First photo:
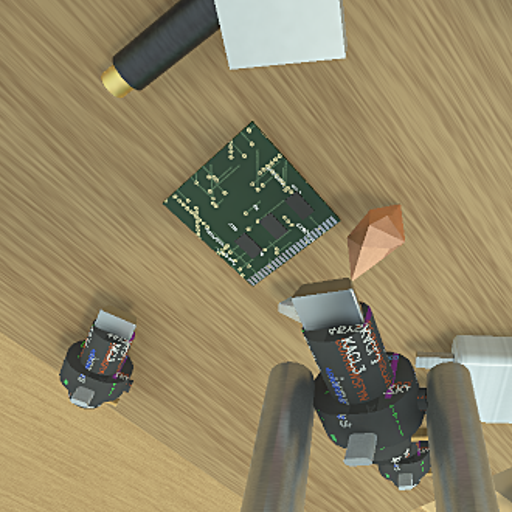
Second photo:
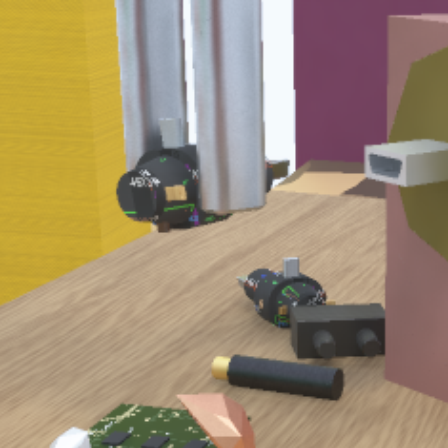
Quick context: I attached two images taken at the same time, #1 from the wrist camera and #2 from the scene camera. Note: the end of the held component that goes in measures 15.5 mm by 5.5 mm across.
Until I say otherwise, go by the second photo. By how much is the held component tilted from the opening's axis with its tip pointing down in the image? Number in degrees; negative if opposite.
-3

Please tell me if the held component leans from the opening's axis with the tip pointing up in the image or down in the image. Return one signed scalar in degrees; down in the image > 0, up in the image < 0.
-3

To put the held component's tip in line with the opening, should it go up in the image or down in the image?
down

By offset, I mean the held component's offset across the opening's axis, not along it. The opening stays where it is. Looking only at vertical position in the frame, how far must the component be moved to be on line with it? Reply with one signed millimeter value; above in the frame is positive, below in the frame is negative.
-3.8 mm

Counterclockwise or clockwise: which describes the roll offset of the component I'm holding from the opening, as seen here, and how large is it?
Counterclockwise, 10°.

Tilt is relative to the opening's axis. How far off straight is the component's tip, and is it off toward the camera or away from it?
10°, away from the camera

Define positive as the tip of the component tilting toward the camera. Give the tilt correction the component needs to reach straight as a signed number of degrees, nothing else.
10
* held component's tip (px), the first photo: (323, 287)
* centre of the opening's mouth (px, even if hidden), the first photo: (290, 57)
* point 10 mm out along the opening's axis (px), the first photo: (299, 113)
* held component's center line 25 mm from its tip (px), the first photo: (354, 365)
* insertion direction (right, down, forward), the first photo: [-0.09, -0.78, -0.62]
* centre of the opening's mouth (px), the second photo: (385, 166)
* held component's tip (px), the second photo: (272, 168)
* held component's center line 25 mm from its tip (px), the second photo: (217, 180)
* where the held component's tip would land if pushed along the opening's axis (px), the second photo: (384, 154)
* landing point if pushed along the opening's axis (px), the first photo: (285, 62)

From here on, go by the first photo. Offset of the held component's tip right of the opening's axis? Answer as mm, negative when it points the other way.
-1.1

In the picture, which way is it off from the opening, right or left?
left
